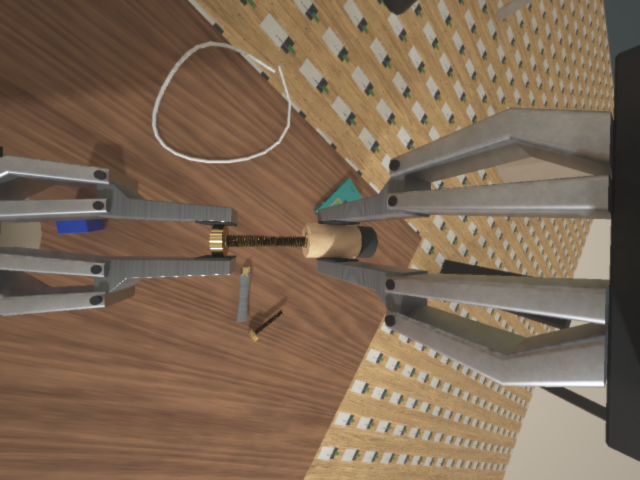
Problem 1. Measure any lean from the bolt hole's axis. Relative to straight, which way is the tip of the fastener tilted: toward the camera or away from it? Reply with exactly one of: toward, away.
toward
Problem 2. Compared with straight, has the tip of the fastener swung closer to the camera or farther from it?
closer
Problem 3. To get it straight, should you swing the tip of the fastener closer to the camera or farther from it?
farther
